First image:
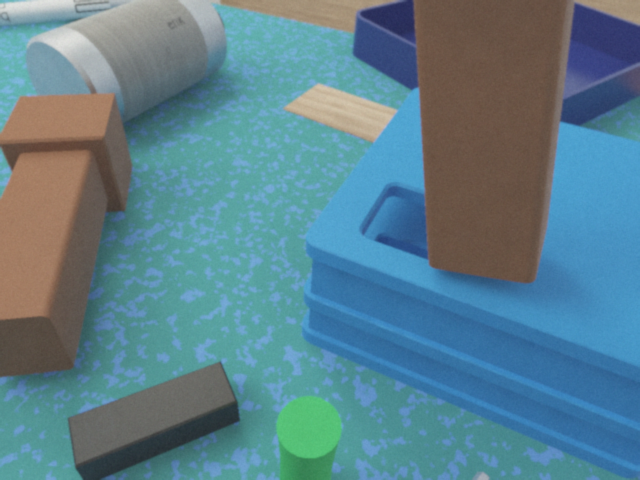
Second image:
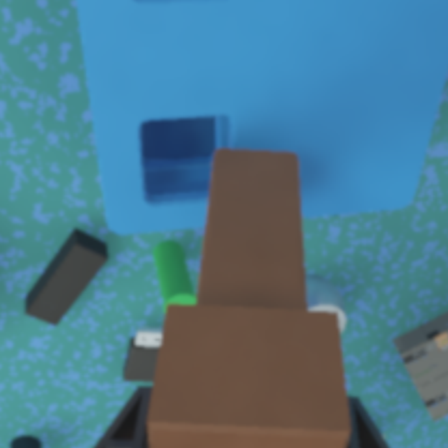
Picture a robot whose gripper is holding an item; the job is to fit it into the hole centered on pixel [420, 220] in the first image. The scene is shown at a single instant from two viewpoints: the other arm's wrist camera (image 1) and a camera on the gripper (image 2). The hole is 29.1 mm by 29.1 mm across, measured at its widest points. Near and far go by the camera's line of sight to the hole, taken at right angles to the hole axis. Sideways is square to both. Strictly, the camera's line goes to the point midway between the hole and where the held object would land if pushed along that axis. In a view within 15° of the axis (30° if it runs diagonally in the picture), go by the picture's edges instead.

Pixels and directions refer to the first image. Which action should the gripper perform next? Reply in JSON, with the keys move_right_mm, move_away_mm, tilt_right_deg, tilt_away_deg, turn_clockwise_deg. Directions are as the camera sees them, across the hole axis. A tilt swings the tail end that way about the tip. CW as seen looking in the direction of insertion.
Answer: {"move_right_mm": -20.7, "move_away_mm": 9.0, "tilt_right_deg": 14, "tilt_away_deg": -1, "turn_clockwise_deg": 0}
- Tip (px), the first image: (488, 243)
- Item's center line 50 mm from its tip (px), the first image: (495, 66)
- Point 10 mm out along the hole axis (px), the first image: (426, 194)
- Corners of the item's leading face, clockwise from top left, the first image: (451, 210), (548, 221), (534, 285), (426, 267)
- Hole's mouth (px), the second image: (188, 162)
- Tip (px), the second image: (254, 188)
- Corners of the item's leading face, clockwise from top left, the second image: (213, 147), (299, 152), (291, 225), (213, 221)
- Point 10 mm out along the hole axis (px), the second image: (193, 178)
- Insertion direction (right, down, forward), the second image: [-0.22, -0.73, 0.65]
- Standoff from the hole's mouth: 6.2 mm
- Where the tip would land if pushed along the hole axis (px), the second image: (250, 178)
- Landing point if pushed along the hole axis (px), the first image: (482, 259)
